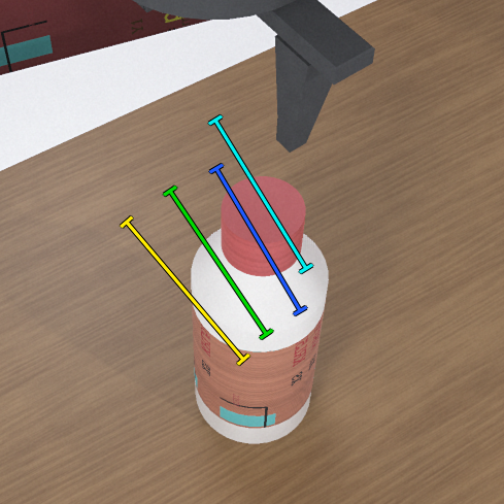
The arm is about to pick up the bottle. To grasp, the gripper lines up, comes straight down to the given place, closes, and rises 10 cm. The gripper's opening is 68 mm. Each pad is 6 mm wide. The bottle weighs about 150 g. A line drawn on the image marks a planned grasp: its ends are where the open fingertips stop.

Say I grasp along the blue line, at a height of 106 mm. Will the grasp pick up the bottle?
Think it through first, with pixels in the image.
Open fingertips: [216, 168] and [300, 310]
Way in: clear.
The fingers overlap it by 24 mm from their tips.
Width at the pads: 31 mm
Once gripped, the pads press on it about 20° from head-on.
Weight: about 150 g
Center of mass: [256, 324], 1 mm horizontally from the middle of where it's gripped
The pads can hold that.
Answer: Yes.
